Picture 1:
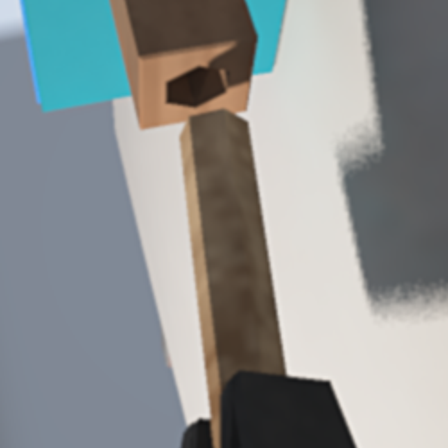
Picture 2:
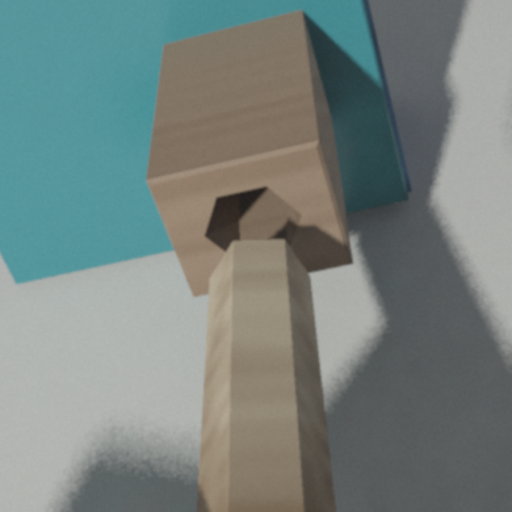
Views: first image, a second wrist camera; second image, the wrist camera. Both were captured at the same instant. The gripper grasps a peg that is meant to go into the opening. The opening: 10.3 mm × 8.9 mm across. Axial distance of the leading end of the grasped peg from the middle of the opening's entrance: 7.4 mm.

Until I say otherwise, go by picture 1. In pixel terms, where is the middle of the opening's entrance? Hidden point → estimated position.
(196,87)

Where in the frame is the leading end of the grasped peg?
(213,128)

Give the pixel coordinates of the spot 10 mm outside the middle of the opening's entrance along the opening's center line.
(214,147)

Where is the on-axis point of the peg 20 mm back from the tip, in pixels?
(231,262)

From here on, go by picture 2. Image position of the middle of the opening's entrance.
(252,225)

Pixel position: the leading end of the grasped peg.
(259,277)

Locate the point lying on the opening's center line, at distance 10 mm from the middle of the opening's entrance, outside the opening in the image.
(254,293)

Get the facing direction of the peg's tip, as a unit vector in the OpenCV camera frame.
[0.02, -0.42, 0.91]

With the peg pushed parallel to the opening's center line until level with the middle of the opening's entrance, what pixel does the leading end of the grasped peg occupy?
(258,228)

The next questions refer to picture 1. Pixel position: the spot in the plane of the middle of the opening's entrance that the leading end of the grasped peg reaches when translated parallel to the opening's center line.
(200,85)

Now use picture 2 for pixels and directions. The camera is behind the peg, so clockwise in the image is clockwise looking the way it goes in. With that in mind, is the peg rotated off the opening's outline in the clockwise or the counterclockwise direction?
It's rotated off in the clockwise direction.

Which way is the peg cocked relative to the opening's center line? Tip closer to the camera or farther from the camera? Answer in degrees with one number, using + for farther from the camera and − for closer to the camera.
8

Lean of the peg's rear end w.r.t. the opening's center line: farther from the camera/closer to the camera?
Closer
